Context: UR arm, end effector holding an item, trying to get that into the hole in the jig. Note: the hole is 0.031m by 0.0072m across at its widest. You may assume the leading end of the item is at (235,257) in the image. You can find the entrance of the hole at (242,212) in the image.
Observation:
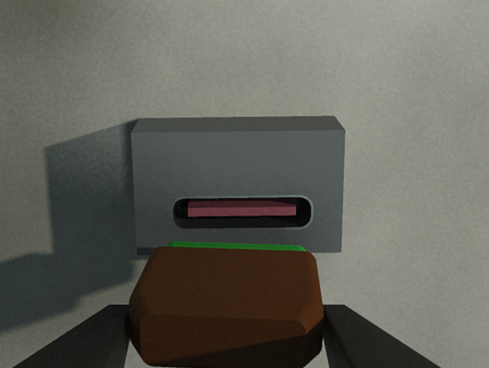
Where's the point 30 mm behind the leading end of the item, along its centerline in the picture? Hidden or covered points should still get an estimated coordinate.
(223,333)
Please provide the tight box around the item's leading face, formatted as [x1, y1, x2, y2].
[164, 241, 307, 274]
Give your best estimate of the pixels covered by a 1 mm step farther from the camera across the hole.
4.2
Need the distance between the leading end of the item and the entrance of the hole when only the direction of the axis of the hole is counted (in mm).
9.4 mm
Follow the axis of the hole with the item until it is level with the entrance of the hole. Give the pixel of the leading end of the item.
(234,239)
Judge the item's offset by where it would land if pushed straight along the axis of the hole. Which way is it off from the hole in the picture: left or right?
Left
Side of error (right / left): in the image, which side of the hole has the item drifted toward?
Left
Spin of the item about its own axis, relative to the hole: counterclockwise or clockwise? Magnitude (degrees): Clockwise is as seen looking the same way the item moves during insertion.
clockwise, 1°
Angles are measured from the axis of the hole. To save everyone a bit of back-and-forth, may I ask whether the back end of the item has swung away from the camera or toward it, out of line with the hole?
Toward
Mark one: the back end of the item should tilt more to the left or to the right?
right
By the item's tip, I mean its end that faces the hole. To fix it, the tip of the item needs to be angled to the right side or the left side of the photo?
It needs to be angled to the left side.
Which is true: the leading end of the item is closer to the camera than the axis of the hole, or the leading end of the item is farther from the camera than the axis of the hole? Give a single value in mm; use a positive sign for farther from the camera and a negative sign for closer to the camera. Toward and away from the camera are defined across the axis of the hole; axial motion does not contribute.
6.2
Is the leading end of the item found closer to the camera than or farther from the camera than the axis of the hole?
farther
